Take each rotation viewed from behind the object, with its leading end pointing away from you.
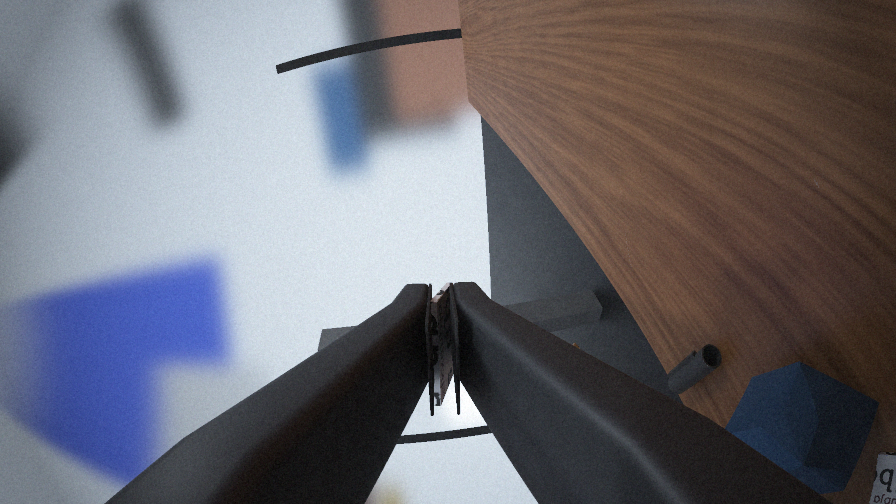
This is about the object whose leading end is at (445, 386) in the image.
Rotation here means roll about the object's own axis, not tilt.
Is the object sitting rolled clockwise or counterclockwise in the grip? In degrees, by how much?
clockwise, 12.6°
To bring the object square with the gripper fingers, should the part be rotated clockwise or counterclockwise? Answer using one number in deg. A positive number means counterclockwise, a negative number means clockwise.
12.6
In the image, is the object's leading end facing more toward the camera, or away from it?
away
